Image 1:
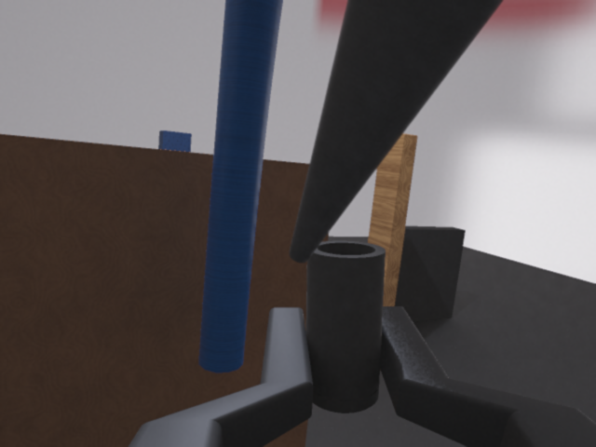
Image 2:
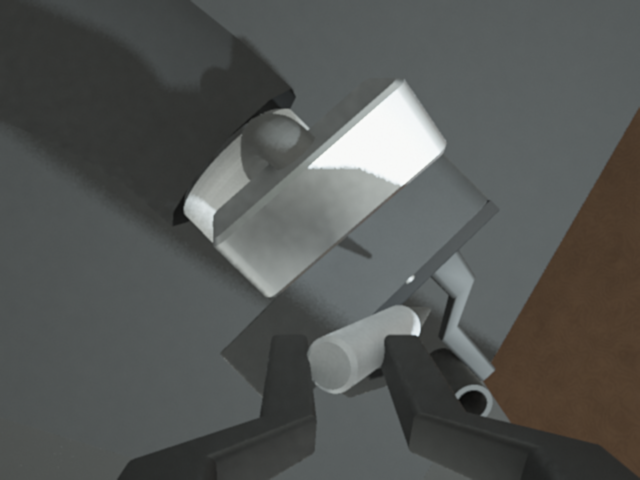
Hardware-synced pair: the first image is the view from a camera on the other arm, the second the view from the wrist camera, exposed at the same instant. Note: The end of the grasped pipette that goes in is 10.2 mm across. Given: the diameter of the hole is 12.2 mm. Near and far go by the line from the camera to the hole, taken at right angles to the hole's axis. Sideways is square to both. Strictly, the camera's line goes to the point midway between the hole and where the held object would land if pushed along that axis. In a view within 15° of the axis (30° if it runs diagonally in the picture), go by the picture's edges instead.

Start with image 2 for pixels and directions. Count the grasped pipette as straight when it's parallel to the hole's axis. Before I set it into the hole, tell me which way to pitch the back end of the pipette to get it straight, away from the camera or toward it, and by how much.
Away from the camera by 30°

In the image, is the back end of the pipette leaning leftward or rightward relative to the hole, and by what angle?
Leftward, 19°

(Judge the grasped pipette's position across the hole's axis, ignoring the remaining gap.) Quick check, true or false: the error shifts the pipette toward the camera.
True

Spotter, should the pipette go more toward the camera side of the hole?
No

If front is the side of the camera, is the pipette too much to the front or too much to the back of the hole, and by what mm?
Too much to the front, 46.9 mm.
